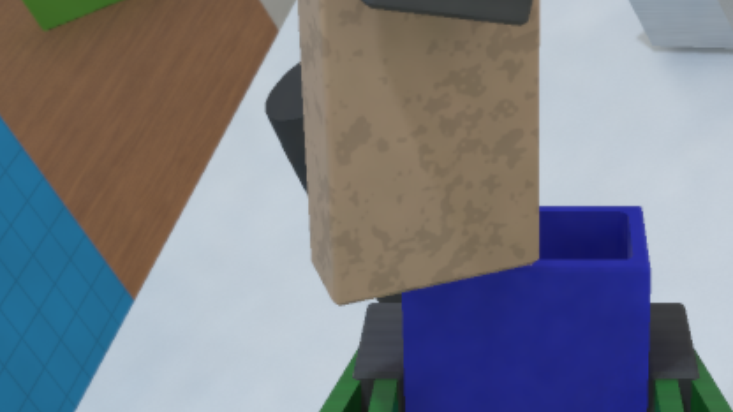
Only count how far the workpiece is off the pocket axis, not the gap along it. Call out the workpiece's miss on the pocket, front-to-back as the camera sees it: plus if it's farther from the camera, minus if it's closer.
-9.8 mm
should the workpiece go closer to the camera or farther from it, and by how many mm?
farther from the camera, 9.8 mm
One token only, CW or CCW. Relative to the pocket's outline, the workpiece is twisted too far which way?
CCW
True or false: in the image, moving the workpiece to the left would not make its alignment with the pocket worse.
False
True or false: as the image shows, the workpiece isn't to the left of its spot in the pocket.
False
